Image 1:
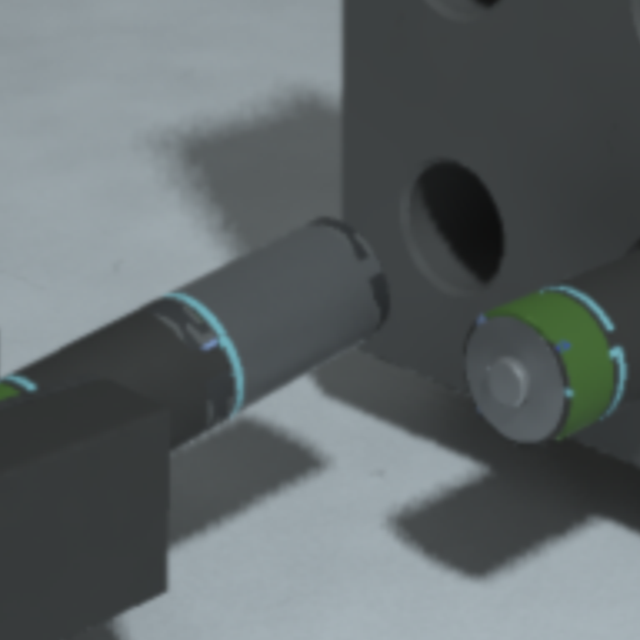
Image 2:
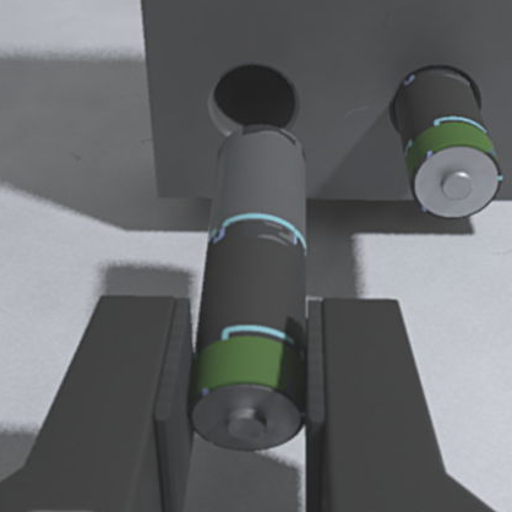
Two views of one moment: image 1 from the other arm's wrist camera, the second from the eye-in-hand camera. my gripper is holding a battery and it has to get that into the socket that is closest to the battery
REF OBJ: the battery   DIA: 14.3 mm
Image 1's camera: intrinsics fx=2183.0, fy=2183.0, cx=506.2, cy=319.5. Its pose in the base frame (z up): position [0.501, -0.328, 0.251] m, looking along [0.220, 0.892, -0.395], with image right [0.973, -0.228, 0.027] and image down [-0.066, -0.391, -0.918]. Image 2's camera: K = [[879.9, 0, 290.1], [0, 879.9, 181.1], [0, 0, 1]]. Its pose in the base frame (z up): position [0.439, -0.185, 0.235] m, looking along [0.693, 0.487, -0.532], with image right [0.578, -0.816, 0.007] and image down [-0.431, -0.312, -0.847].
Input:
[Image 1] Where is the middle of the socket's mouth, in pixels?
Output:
(451, 227)
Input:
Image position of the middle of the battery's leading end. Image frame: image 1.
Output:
(345, 276)
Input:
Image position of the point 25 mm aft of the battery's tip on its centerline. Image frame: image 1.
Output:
(168, 371)
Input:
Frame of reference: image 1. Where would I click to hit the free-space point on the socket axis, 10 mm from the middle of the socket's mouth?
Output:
(389, 250)
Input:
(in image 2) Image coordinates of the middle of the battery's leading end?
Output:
(261, 158)
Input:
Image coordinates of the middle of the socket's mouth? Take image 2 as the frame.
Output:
(253, 104)
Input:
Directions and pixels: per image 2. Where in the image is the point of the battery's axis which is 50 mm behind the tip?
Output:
(246, 419)
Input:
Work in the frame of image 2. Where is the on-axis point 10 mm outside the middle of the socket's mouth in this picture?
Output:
(251, 131)
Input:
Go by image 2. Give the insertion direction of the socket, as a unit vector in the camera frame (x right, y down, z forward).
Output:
[0.01, -0.53, 0.85]
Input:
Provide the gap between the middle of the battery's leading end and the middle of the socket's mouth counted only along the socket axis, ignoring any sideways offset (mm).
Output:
19 mm
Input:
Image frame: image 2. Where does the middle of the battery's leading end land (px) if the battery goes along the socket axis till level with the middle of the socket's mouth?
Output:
(265, 105)
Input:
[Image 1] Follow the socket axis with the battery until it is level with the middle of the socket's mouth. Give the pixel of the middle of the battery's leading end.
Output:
(465, 232)
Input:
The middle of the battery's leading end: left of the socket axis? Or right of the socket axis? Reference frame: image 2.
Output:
right
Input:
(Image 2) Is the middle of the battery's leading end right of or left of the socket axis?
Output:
right
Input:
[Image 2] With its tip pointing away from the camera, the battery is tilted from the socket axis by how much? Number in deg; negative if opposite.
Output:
-8
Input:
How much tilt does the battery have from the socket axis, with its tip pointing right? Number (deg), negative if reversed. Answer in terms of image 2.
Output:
-1
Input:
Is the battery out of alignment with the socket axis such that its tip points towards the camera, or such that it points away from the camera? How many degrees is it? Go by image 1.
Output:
towards, 4 degrees
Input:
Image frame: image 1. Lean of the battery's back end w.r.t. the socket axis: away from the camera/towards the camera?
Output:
away
